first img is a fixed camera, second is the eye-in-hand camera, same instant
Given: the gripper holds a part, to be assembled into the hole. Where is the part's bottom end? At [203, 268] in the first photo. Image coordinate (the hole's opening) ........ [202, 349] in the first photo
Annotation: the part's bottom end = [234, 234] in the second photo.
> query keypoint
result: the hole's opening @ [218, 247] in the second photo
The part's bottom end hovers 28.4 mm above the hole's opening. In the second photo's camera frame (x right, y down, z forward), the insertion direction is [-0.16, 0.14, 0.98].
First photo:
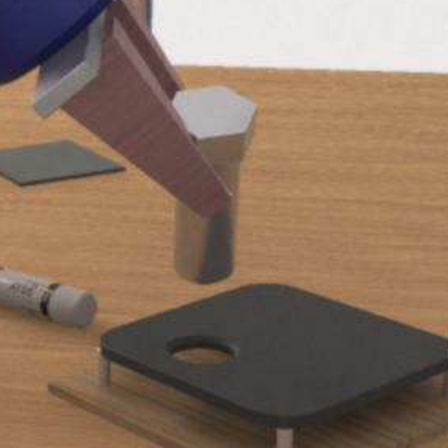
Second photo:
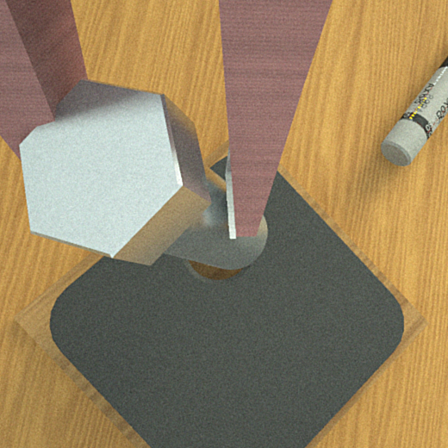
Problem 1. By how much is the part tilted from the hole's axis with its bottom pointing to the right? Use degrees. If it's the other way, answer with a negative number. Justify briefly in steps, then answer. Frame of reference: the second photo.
Bottom at [234, 234]
50 mm back along its center line: [148, 190]
If it were straight, that would be at [243, 189]
The difference has a component of 96.3 px to the left
At about 5.32 px/mm, that's 96.3 / 5.32 = 18.1 mm
Its top leans asin(18.1 / 50) = 21° that way, so its bottom points to the right
=> +21
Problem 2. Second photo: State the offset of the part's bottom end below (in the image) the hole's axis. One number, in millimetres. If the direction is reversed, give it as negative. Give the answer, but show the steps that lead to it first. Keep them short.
Bottom at [234, 234], hole at [218, 247]
Gap along the axis ≈ 28.4 mm
Pushed straight in, it lands at [232, 248]
Its miss has a component of 0.1 px toward the bottom of the picture
Scale that way ≈ 2.73 px/mm
Offset = 0.1 / 2.73 = 0.0 mm
=> 0.0
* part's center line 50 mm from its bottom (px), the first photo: [208, 151]
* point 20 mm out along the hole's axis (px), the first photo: [203, 295]
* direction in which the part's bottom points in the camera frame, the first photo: [0.05, 0.74, 0.67]
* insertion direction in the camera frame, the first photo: [0.02, 0.93, 0.36]
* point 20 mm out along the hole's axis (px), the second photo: [218, 238]
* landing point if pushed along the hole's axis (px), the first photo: [201, 343]
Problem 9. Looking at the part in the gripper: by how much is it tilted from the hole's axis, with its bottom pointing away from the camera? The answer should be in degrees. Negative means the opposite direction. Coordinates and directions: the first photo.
+21
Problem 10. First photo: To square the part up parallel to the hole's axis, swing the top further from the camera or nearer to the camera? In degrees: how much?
further, 21°
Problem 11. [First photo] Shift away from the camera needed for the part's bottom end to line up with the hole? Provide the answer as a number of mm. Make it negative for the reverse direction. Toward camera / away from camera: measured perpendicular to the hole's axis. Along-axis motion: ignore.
-4.9
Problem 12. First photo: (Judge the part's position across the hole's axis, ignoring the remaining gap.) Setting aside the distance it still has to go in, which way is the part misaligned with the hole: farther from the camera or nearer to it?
Farther
